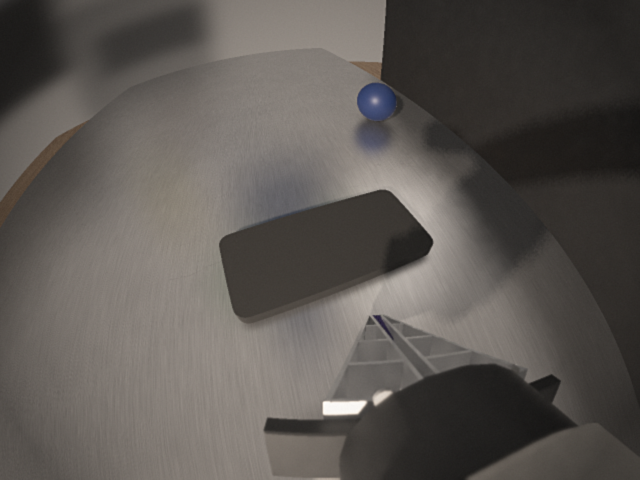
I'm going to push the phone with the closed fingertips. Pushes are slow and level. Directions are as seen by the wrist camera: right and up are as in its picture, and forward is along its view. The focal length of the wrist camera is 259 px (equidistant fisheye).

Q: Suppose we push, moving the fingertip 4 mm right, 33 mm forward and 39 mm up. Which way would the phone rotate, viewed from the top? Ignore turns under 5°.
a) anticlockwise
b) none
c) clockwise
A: a

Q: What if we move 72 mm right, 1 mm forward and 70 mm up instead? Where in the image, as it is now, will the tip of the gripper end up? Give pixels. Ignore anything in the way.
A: (482, 203)
